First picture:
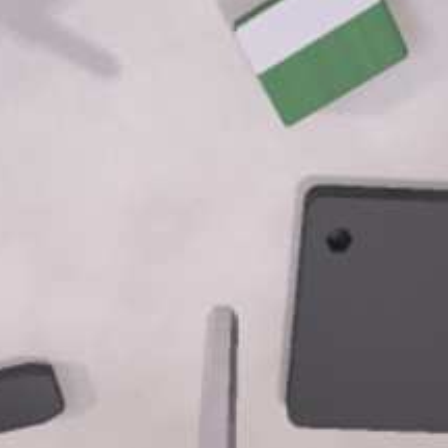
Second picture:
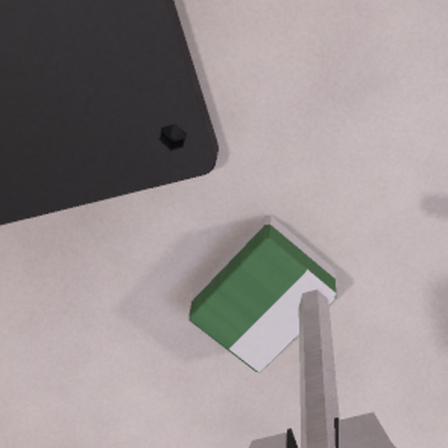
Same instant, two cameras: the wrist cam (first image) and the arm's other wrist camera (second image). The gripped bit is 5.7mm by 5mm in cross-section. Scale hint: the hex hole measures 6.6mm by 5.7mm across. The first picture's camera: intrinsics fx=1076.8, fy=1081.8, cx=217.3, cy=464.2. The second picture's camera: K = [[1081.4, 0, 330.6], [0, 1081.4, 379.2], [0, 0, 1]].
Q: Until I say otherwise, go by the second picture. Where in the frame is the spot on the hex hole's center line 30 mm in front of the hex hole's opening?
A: (158, 179)
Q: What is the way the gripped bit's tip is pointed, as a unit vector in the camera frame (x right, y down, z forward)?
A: [-0.03, -0.41, 0.91]
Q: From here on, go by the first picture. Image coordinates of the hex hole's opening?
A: (339, 240)
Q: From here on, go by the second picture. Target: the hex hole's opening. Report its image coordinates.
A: (172, 137)
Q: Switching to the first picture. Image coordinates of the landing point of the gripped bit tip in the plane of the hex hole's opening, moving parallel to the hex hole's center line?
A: (214, 184)
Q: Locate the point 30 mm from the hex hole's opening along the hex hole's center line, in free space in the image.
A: (354, 284)
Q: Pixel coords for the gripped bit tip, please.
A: (222, 316)
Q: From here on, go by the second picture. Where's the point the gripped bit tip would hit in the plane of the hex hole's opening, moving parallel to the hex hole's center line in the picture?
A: (311, 155)
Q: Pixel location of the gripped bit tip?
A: (313, 302)
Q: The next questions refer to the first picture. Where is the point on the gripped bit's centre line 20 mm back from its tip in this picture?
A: (219, 376)
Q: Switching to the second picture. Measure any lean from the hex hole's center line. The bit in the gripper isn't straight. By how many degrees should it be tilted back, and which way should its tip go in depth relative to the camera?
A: 6°, tip toward the camera
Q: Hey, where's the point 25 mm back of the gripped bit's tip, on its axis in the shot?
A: (316, 355)
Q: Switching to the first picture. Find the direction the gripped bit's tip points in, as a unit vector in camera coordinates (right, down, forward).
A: [0.02, -0.59, 0.81]
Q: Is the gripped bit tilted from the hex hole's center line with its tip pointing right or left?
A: right
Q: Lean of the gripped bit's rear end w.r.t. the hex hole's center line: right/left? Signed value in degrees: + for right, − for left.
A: -4
